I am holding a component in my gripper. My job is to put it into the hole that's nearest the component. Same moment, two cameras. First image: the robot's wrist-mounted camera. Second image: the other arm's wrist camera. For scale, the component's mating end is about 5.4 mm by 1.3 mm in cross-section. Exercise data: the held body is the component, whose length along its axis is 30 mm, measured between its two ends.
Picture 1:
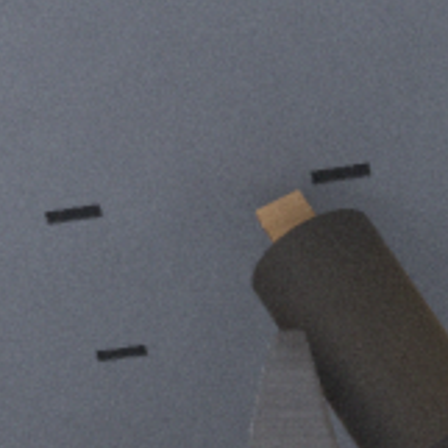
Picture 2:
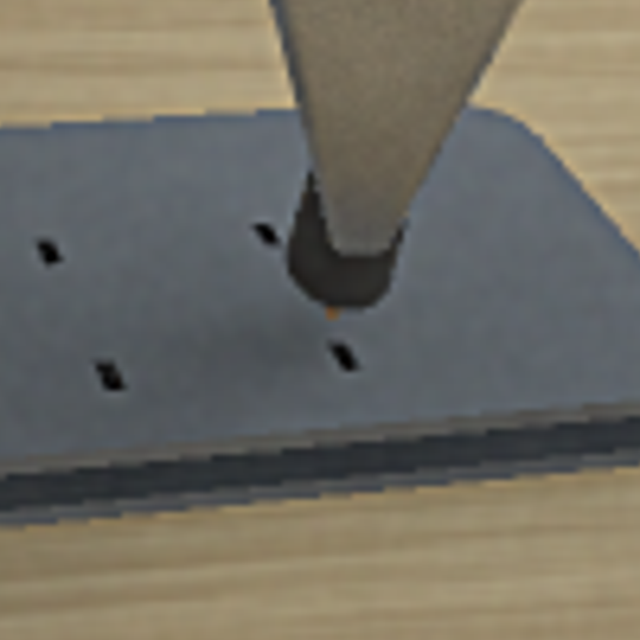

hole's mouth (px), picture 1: (340, 173)
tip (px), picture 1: (277, 203)
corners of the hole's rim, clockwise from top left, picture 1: (312, 172), (368, 163), (369, 175), (314, 183)
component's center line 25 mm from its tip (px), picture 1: (418, 412)
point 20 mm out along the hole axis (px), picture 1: (390, 346)
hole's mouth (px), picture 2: (343, 355)
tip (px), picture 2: (327, 304)
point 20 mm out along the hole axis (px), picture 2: (365, 198)
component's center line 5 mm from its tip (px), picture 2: (335, 275)
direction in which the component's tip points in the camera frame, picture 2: [-0.09, 0.47, 0.88]
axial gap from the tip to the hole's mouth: 3 mm
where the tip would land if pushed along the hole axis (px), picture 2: (324, 324)
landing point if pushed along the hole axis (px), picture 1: (272, 183)
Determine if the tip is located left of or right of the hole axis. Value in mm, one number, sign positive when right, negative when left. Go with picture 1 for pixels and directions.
-8
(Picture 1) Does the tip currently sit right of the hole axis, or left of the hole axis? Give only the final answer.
left
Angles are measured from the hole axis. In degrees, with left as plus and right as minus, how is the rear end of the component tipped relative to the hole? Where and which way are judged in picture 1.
-20°
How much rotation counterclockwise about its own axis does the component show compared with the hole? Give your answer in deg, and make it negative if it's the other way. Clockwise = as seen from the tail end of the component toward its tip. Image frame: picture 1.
+1
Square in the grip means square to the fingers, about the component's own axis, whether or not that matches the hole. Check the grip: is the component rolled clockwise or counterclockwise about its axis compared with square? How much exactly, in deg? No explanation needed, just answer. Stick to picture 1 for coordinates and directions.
counterclockwise, 16°
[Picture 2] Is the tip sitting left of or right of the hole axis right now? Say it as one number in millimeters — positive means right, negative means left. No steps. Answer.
-3
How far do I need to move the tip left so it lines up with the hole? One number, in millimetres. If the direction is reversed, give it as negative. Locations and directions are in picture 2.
-3
